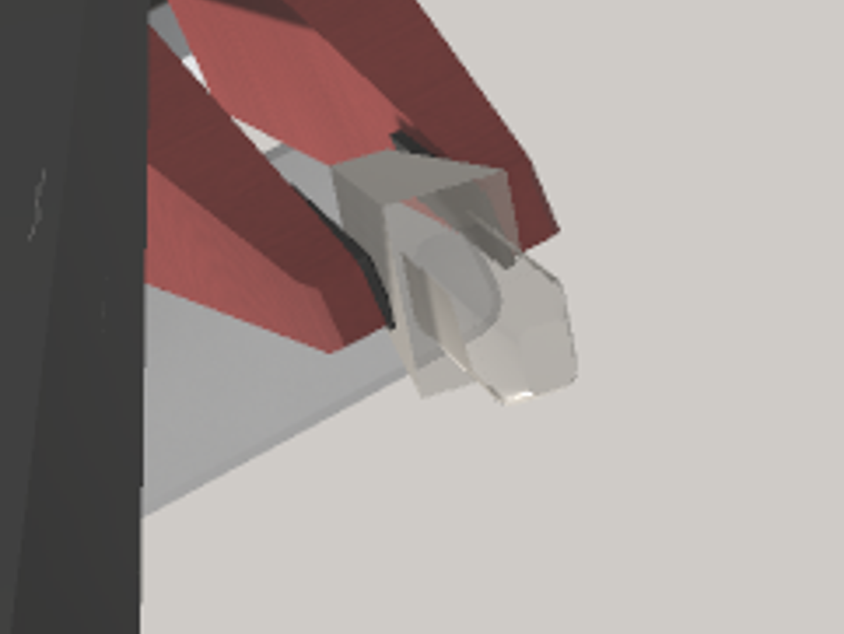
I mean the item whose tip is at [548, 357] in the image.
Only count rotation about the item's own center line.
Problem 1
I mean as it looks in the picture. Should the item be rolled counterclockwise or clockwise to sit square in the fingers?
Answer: Counterclockwise

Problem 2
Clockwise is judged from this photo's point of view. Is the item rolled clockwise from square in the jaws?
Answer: Yes

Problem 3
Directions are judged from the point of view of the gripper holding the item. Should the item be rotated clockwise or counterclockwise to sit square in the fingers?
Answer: Clockwise

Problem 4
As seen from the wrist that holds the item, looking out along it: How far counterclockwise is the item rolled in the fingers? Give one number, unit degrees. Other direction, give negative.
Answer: 11.8
